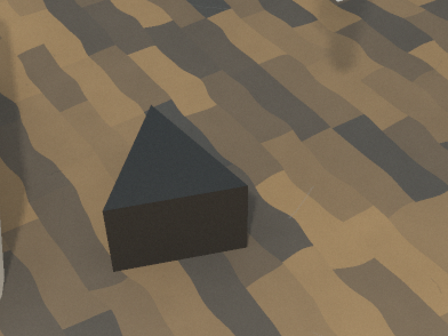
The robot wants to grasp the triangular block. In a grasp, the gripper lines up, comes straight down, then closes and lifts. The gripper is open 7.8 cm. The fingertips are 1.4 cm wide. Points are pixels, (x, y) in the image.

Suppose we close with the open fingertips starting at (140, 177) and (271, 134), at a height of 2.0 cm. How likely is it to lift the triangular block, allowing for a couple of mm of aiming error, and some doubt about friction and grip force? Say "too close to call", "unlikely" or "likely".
unlikely
